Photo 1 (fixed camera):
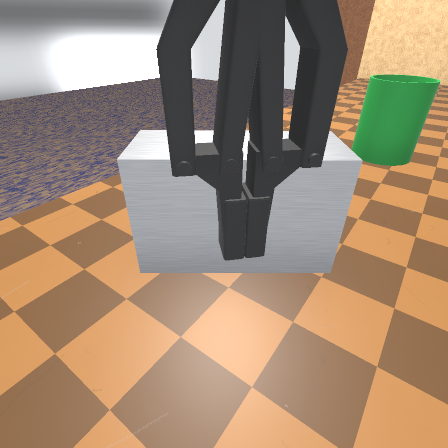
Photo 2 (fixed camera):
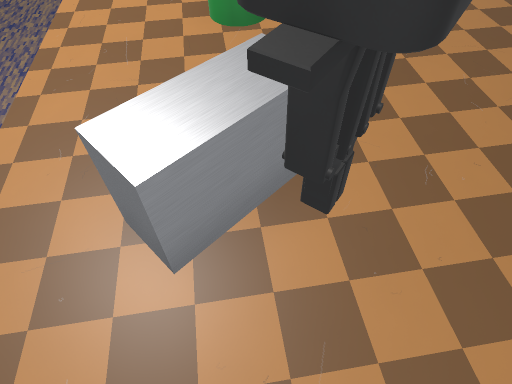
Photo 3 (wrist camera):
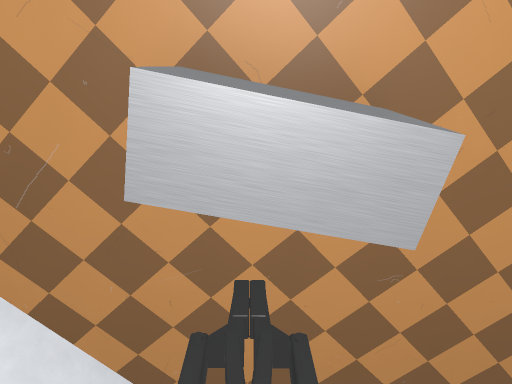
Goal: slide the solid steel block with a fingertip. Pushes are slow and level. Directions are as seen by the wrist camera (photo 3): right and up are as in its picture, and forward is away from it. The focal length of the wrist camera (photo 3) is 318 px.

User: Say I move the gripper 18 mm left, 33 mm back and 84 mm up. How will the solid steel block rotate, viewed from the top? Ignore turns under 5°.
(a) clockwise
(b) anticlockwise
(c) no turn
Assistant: a

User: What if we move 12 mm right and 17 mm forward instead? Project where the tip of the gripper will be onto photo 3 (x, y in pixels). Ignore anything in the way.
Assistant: (268, 281)

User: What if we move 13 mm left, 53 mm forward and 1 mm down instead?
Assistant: (232, 270)

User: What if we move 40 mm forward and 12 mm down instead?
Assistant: (250, 290)

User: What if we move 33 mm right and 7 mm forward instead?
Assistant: (305, 286)
